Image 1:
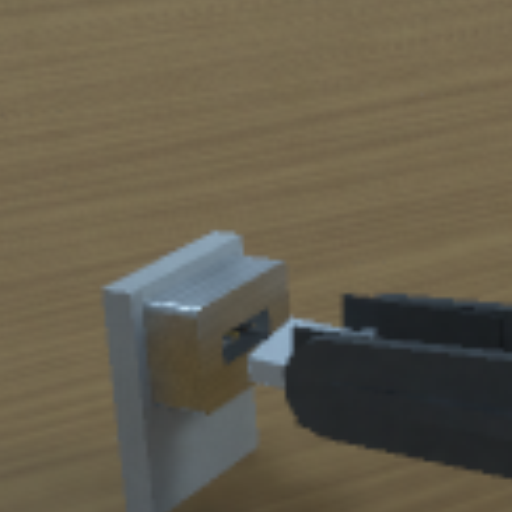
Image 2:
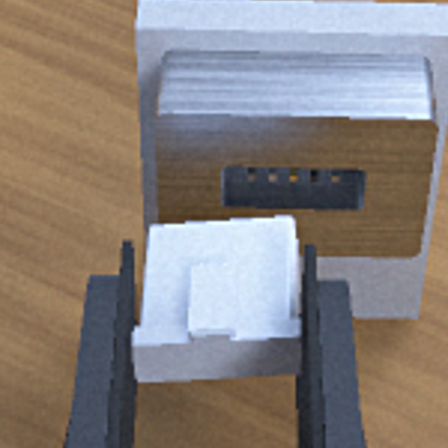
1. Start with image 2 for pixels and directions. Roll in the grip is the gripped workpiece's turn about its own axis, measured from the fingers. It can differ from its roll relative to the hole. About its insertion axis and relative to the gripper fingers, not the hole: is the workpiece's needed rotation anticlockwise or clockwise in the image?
clockwise
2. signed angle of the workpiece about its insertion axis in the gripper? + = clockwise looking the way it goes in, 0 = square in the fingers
-8.7°
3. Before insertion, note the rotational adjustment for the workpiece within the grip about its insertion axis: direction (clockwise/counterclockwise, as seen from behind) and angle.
Clockwise, 8.7°
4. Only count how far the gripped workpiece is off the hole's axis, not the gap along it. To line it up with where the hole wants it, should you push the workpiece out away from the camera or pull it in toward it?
Push out
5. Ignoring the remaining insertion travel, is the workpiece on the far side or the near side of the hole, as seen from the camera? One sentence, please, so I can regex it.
It is on the near side.
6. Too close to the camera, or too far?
Too close.
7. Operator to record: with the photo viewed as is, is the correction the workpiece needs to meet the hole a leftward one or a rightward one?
Rightward
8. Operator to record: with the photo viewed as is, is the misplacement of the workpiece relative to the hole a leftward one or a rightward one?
Leftward
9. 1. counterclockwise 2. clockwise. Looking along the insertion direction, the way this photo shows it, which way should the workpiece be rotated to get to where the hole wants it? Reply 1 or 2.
2
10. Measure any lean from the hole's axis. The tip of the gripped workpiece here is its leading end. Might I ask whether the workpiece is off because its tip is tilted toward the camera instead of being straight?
Yes
